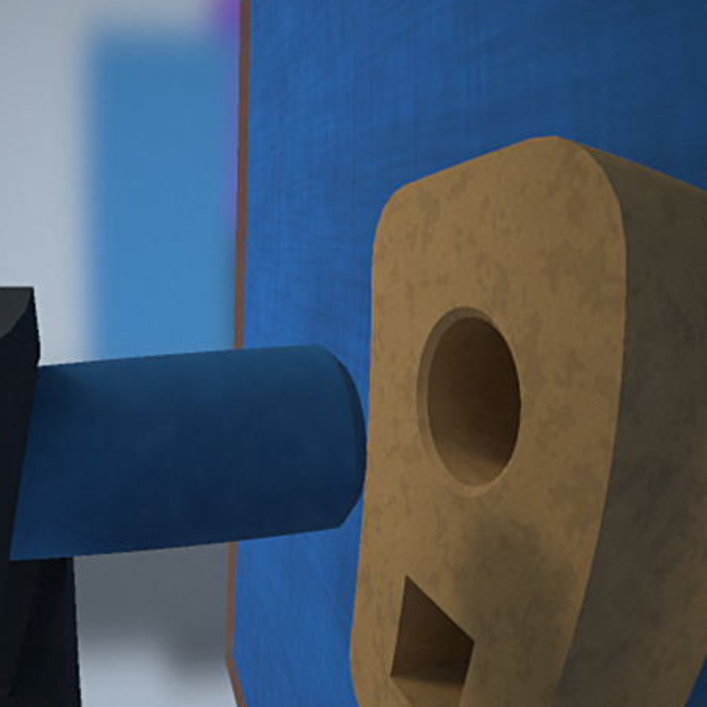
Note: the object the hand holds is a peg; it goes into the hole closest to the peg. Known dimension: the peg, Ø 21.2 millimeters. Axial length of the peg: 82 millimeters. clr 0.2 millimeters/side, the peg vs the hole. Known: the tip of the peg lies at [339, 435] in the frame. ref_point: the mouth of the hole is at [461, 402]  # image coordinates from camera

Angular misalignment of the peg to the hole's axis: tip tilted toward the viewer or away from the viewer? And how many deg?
2 degrees toward
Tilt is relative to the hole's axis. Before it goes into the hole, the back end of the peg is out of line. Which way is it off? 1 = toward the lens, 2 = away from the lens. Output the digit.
2
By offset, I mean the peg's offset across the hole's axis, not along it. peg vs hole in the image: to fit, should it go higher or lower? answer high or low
high
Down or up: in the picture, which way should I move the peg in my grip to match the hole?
up
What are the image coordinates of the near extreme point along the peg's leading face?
[366, 436]
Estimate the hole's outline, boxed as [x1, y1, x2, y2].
[420, 316, 514, 487]
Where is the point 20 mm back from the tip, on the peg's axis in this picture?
[164, 451]
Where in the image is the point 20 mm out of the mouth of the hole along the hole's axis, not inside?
[314, 407]
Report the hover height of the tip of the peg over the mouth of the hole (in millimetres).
17.1
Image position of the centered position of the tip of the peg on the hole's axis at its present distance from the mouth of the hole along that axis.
[338, 406]
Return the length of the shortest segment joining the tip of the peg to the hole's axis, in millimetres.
3.3
